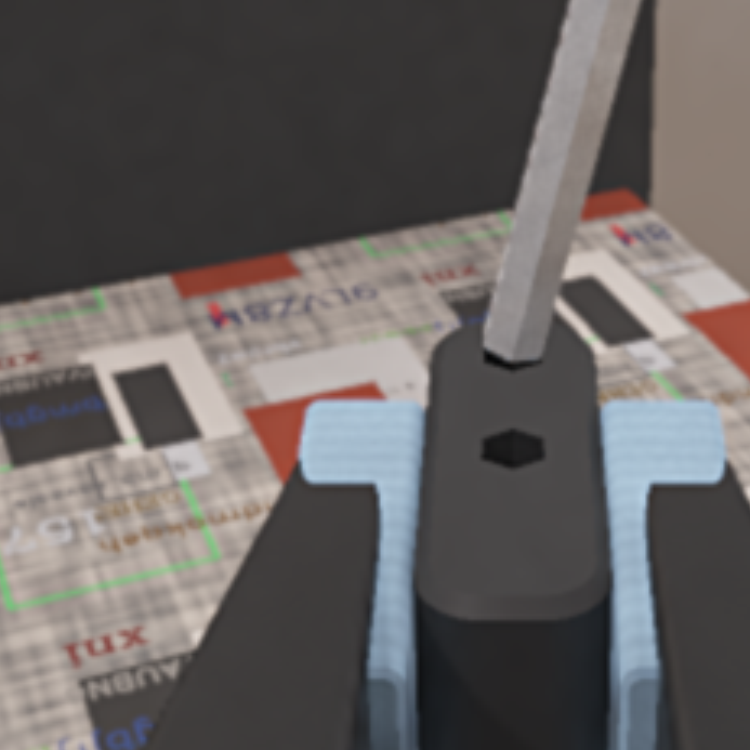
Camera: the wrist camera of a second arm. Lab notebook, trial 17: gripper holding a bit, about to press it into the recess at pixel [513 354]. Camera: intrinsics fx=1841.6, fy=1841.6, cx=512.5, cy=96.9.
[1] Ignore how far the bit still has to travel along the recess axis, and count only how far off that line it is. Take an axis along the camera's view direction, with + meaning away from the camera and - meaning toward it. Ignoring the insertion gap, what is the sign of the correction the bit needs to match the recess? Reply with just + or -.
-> +

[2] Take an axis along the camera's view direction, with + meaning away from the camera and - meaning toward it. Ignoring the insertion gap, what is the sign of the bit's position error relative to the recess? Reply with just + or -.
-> -

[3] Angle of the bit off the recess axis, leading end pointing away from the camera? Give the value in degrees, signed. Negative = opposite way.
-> -1

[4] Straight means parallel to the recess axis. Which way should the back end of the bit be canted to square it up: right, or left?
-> It should be canted left.

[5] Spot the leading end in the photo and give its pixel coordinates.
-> (511,347)

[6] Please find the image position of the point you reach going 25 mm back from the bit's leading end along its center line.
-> (600,19)

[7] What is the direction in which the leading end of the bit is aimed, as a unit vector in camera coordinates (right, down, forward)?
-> [-0.23, 0.90, 0.37]

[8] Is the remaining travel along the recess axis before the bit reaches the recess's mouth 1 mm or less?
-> no

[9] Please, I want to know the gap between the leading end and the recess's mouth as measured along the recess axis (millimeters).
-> 12 mm

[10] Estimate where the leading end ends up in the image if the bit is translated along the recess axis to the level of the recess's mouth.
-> (511,493)

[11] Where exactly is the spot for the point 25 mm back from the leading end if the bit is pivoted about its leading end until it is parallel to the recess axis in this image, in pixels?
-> (511,11)

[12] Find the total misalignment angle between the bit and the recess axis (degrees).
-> 13°
